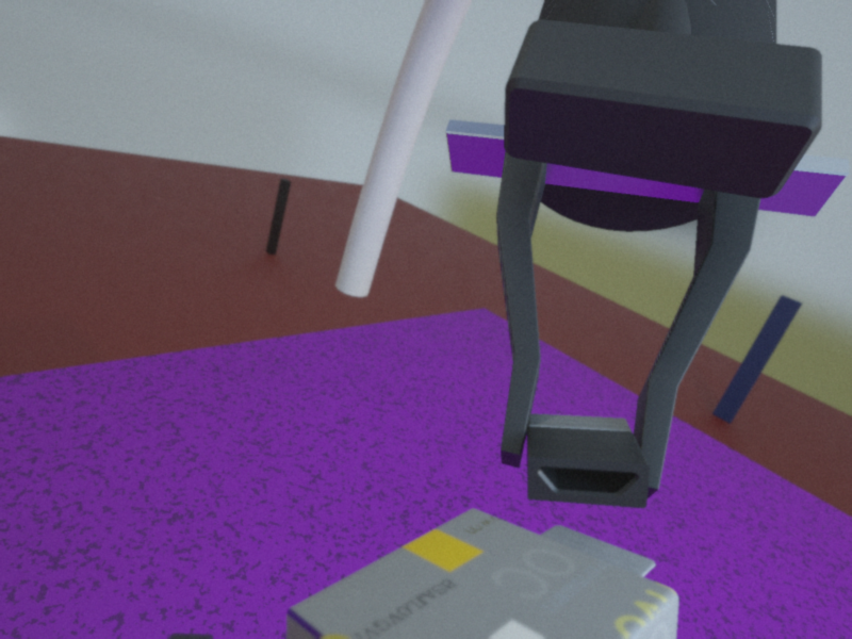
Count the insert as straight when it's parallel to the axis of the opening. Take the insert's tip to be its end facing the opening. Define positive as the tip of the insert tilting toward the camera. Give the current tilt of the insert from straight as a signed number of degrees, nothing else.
-16.5
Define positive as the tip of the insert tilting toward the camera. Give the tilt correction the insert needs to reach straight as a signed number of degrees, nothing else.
16.5
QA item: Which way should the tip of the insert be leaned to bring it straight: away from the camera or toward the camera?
The tip should be leaned 16.5° toward the camera.
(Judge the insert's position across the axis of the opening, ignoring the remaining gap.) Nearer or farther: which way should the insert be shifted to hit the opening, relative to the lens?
Nearer
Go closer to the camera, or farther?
Closer.
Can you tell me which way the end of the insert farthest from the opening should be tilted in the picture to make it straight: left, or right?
Right
